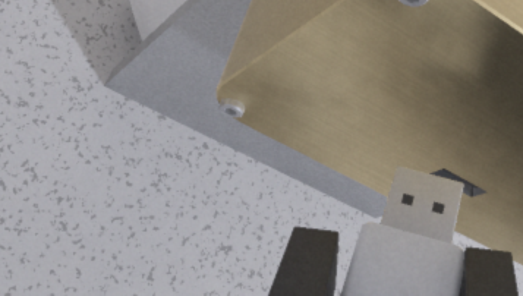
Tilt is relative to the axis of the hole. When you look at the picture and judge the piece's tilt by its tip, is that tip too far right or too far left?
The tip is too far right.

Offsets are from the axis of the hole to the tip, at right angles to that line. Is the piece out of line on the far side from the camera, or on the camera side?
On the camera side, 23.8 mm.

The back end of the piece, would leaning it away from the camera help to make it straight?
Yes

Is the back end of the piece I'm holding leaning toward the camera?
Yes.

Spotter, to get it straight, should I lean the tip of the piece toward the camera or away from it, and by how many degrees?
Toward the camera, 4°

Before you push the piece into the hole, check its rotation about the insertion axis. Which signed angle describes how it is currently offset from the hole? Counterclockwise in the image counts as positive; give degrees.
+37°

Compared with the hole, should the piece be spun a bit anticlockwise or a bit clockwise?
clockwise

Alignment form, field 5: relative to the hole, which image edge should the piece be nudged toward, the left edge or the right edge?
Right edge

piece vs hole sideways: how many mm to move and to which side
5.5 mm, right
